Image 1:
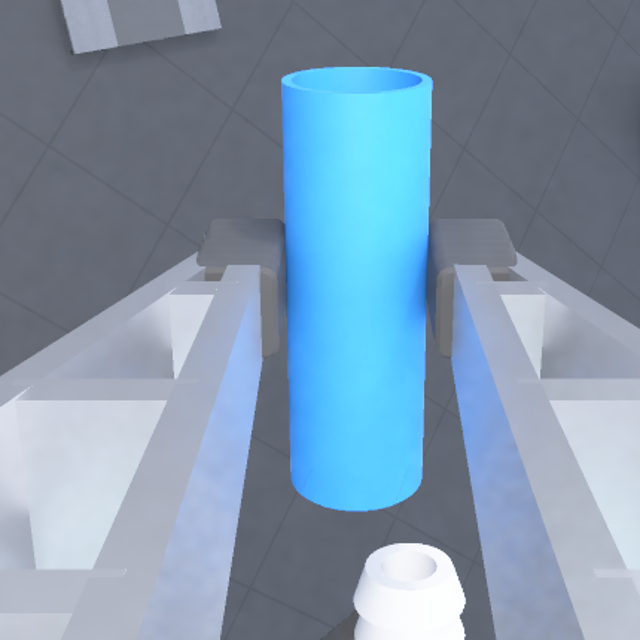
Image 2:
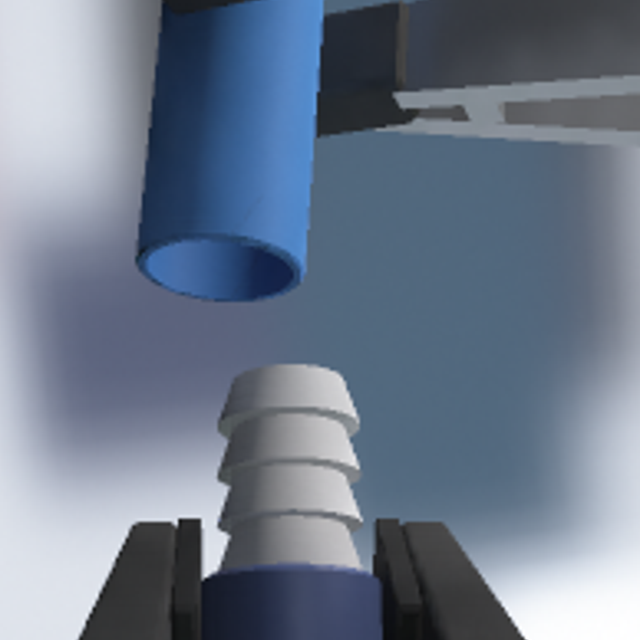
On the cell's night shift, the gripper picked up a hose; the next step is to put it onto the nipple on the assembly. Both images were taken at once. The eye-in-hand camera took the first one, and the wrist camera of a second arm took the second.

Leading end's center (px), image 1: (356, 476)
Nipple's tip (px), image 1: (409, 565)
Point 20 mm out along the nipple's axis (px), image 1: (408, 420)
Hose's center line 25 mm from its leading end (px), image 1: (356, 295)
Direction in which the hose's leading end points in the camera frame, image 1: [0.00, 0.94, 0.35]
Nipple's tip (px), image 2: (287, 382)
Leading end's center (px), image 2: (219, 271)
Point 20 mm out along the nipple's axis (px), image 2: (285, 201)
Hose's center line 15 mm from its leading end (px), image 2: (231, 135)
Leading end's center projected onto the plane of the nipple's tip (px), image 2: (219, 369)
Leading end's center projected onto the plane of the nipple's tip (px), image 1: (357, 547)

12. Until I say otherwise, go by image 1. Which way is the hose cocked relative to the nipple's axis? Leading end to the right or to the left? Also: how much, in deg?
1.2 degrees left

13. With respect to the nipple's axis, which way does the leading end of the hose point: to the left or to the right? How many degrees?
1.2 degrees left

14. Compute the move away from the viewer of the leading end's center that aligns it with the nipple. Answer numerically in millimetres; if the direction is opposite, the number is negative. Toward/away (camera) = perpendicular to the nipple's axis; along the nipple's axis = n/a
-4.5

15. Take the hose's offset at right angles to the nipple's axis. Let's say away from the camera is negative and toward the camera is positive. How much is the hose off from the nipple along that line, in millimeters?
-4.5 mm

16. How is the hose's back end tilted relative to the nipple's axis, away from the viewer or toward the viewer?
Toward

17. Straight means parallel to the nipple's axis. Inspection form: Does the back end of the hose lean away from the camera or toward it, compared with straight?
The back end leans 4.4° toward the camera.
